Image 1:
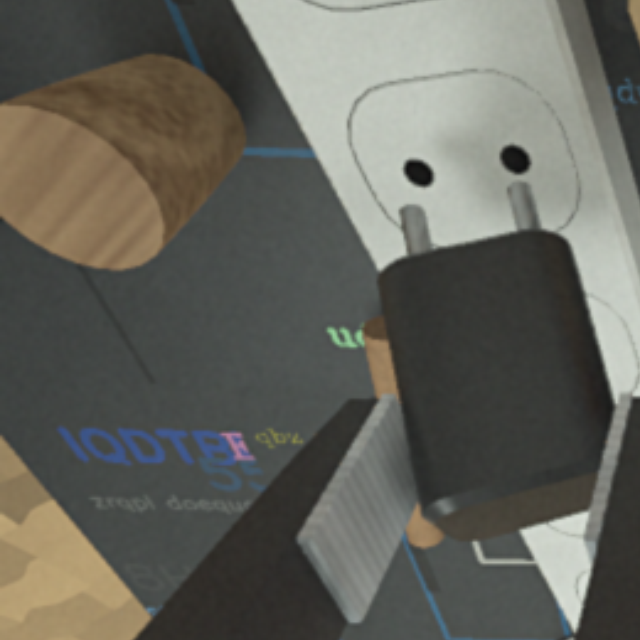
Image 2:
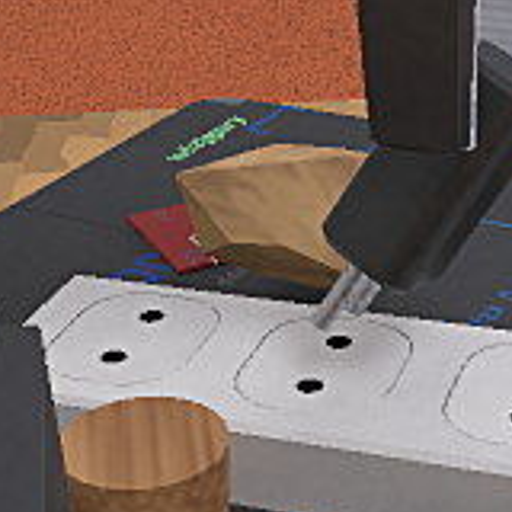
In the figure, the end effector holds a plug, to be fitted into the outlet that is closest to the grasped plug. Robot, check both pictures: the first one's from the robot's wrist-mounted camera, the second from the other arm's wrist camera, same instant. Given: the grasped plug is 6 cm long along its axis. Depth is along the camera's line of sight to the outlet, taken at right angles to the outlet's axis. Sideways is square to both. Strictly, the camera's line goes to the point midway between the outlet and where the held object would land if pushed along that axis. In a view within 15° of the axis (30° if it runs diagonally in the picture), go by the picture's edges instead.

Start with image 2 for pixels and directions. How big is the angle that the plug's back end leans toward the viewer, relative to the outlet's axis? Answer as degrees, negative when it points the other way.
-4

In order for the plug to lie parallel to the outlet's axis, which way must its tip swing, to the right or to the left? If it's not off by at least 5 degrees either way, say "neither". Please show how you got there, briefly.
Tip at (335, 318)
50 mm back along its center line: (478, 113)
If it were straight, that would be at (329, 77)
The difference has a component of 150.6 px to the right
At about 5.35 px/mm, that's 150.6 / 5.35 = 28.1 mm
Its back end leans asin(28.1 / 50) = 34° that way, so its tip points to the left
Answer: right

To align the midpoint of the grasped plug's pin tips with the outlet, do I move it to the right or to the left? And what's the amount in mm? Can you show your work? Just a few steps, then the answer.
Tip at (335, 318), outlet at (324, 363)
Gap along the axis ≈ 9.8 mm
Pushed straight in, it lands at (337, 360)
Its miss has a component of 12.3 px to the right
Scale that way ≈ 4.82 px/mm
Offset = 12.3 / 4.82 = 2.6 mm
Answer: left, 2.6 mm

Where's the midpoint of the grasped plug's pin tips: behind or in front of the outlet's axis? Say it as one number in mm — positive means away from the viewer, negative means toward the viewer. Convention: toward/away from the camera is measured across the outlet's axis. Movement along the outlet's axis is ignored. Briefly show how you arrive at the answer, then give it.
Image 2: tip at (335, 318), outlet at (324, 363)
Image 1: tip at (465, 198), outlet at (466, 166)
Let g be the gap along the axis, d the offset away from image 2's camera, and s the offset to the right in image 2
s ≈ 2.5 mm
In image 2 it looks 9.1 mm out along the axis: 0.87 g + 0.49 d = 9.1
In image 1 it looks 4.7 mm out along the axis: 0.51 g - 0.82 d + 0.28 s = 4.7
Solving: g = 9.8 mm, d = 1.2 mm
Answer: 1.2

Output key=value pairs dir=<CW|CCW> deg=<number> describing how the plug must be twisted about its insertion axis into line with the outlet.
dir=CCW deg=7

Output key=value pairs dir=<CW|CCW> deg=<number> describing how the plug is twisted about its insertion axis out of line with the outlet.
dir=CW deg=7
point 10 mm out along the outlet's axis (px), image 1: (450, 189)
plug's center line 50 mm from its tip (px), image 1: (524, 449)
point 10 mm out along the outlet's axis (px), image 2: (323, 320)
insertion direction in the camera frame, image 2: [0.03, 0.84, 0.54]
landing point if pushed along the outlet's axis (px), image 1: (481, 175)

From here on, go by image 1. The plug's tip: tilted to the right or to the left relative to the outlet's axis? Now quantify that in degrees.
left, 33 degrees

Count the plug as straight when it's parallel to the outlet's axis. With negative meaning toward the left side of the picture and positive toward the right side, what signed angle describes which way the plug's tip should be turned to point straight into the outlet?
+33°

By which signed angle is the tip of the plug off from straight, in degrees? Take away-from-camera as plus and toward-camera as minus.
-10°

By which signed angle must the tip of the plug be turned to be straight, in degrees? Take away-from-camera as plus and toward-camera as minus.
+10°
